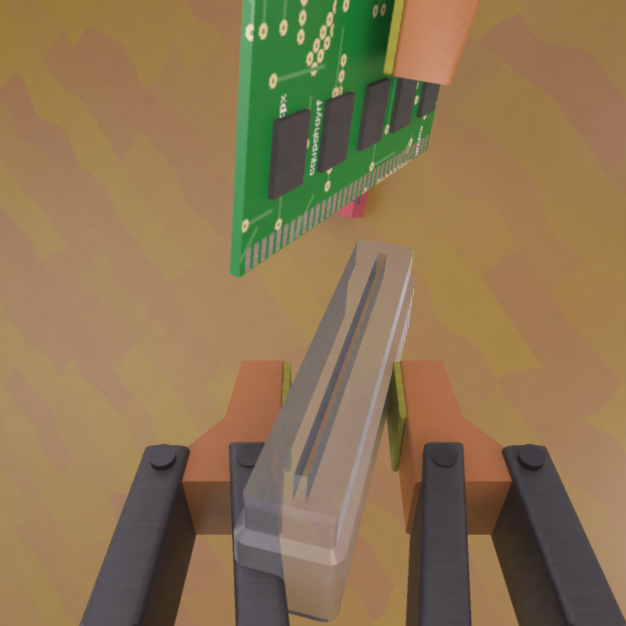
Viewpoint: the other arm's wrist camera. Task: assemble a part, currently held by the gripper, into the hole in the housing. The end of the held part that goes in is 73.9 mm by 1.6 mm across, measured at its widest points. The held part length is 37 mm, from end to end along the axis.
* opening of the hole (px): [351, 337]
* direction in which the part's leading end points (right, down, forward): [-0.11, 0.83, 0.54]
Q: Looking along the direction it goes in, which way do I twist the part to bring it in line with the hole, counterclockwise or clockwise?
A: Twist it 15° counterclockwise.
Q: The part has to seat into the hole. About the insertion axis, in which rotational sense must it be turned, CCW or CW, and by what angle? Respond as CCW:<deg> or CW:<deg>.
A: CCW:15
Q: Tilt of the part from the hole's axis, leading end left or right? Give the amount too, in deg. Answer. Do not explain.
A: 4° left
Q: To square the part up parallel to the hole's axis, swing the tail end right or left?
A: left
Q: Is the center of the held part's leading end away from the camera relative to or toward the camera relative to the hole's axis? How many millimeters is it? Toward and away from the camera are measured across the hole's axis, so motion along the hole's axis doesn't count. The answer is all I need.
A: 6.8 mm away
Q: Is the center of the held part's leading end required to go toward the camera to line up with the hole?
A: yes
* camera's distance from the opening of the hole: 12.6 cm
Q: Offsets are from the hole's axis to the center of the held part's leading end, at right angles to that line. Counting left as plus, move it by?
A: -2.3 mm
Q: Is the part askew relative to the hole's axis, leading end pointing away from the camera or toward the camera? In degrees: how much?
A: 0°
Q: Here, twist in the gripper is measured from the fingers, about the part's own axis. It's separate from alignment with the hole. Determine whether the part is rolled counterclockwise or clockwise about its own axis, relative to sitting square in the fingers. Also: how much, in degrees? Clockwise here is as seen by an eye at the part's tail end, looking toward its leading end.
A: 15° clockwise
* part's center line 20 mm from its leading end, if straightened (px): [361, 84]
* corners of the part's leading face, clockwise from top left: [236, 270], [417, 150], [424, 152], [245, 274]
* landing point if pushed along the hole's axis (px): [341, 317]
